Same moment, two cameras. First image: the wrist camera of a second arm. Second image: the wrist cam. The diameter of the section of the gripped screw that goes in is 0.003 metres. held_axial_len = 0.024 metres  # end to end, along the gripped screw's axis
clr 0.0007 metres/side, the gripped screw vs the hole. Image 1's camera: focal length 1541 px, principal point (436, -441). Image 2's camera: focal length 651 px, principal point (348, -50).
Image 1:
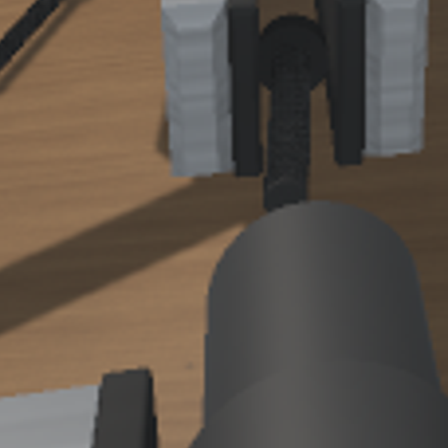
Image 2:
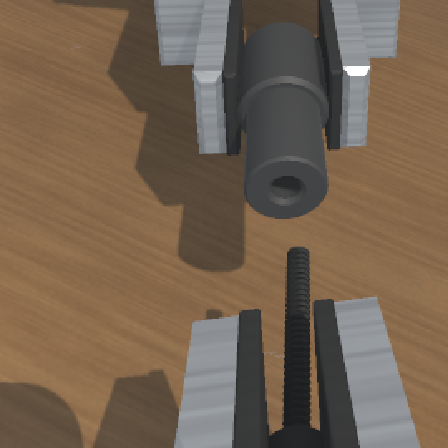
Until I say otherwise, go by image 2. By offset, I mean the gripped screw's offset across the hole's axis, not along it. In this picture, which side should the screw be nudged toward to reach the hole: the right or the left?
It should be nudged toward the left.
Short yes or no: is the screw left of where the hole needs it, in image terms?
No
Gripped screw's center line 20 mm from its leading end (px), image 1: (291, 69)
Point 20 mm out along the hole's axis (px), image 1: (299, 128)
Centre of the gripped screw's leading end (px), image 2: (298, 253)
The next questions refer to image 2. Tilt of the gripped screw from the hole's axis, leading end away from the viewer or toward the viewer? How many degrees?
Toward, 2 deg
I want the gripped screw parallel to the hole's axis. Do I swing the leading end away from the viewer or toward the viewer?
Away
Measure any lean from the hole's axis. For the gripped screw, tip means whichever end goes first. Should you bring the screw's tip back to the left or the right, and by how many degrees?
The left, 3°
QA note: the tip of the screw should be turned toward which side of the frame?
Left
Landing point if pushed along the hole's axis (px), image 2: (295, 190)
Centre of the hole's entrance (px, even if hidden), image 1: (313, 297)
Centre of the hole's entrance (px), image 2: (286, 190)
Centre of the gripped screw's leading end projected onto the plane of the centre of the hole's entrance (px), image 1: (291, 301)
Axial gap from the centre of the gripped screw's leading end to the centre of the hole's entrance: 11 mm
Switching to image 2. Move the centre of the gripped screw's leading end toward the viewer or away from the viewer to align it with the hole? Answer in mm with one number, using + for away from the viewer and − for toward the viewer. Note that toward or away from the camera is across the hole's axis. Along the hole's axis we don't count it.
0
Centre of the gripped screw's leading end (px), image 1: (285, 202)
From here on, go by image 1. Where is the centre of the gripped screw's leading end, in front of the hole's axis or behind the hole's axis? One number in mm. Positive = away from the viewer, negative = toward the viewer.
0
